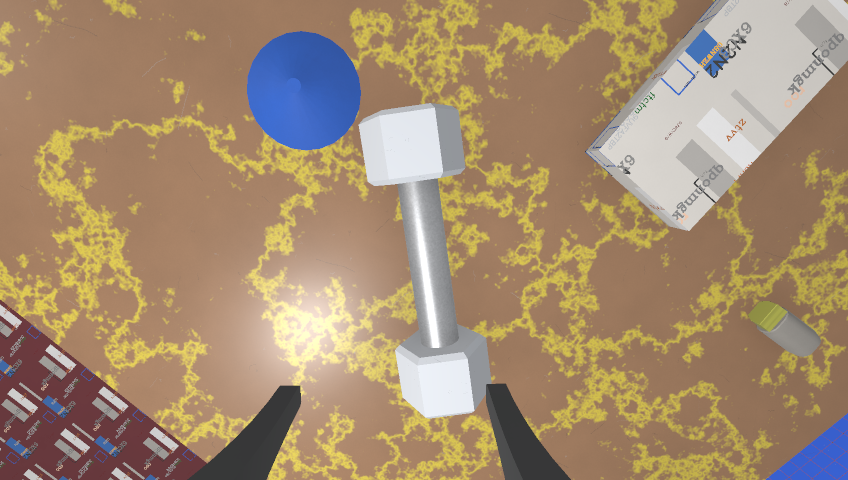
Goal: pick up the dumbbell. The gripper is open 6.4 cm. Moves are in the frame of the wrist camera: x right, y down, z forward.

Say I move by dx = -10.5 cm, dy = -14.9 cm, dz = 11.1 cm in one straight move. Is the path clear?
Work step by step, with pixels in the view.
Path of the gripper's tip: (393, 393) to (234, 82)
Height above the table: 13.9 cm to 0.4 cm
After 19.0 cm, a finger hits the cone at (300, 97).
Answer: No.
